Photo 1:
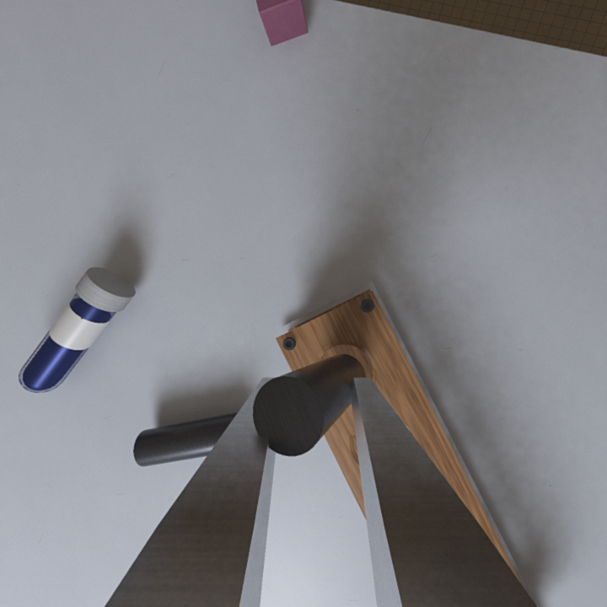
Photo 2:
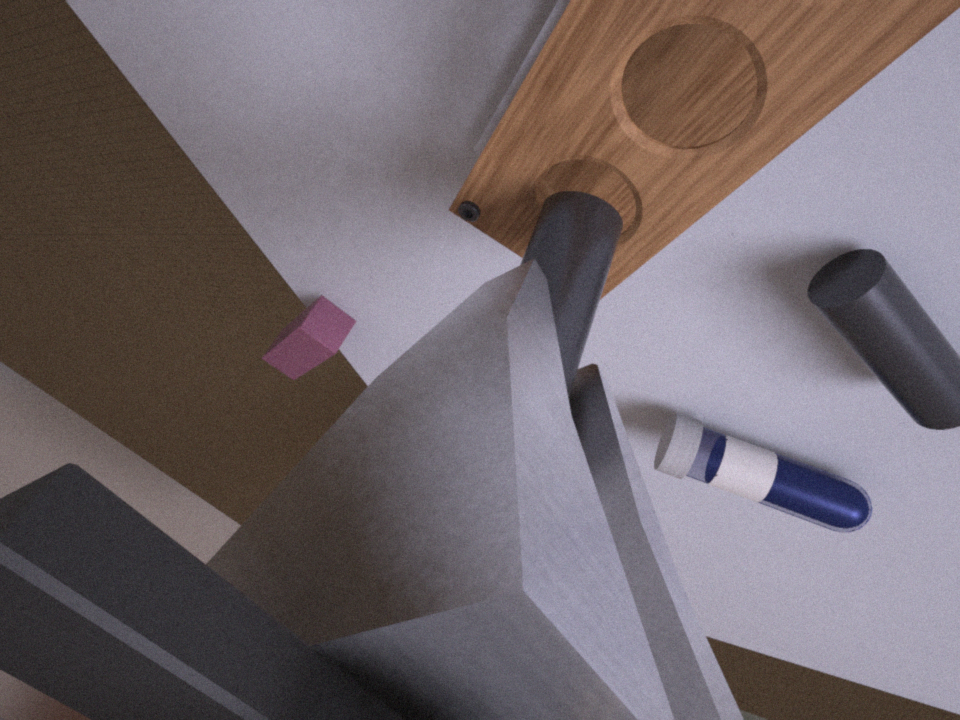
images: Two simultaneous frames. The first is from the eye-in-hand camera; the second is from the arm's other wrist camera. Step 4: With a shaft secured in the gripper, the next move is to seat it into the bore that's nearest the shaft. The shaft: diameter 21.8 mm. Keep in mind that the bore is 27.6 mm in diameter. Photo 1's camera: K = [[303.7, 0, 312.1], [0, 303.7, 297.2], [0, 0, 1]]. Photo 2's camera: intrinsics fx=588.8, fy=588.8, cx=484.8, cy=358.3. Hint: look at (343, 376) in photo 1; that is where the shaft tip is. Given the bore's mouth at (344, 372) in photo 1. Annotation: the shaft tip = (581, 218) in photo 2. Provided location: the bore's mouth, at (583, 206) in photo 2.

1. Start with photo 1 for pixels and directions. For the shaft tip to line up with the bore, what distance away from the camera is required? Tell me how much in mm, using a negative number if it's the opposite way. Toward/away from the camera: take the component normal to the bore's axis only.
-1
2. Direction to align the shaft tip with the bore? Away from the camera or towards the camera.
towards
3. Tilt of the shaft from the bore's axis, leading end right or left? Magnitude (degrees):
12 deg right
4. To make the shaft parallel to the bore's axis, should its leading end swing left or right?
left
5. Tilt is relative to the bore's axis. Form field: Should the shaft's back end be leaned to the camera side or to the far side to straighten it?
The back end should be leaned 6° to the far side.
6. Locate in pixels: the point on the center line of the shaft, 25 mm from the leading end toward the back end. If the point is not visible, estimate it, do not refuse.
(328, 386)
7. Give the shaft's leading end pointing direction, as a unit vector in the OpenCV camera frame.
[0.34, 0.08, 0.94]
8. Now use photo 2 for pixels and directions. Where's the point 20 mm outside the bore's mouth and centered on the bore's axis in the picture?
(560, 257)
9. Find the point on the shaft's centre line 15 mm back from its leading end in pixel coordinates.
(565, 266)
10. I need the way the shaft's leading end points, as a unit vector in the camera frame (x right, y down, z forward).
[0.33, -0.89, 0.31]
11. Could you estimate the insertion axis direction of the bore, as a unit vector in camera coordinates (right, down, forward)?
[0.37, -0.78, 0.51]
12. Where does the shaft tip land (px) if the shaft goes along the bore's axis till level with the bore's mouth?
(586, 207)
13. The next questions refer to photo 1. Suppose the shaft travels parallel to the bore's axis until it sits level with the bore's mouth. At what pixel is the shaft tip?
(343, 373)
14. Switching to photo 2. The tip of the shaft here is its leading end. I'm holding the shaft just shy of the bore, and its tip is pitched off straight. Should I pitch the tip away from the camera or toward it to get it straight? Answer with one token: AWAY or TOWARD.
AWAY
